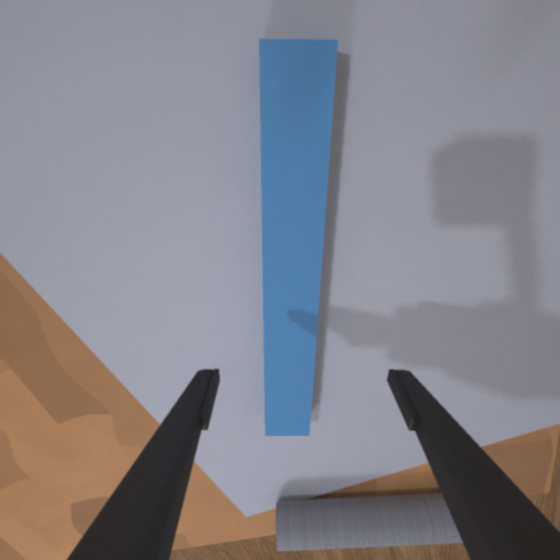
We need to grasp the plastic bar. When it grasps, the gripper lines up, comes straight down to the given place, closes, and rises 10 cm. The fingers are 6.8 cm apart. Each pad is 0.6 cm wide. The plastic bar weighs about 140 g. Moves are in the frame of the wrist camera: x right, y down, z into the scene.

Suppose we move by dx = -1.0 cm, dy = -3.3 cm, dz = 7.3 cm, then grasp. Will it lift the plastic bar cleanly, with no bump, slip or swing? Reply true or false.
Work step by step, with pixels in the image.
Open fingertips: [226, 287] and [331, 288]
Their height above the table: 0.8 cm
Way in: clear.
The fingers overlap it by 1.0 cm from their tips.
Width at the pads: 3.4 cm
Once gripped, the pads press on it head-on.
Weight: about 140 g
Center of mass: [290, 286], 0.1 cm horizontally from the middle of where it's gripped
The pads can hold that.
Answer: true
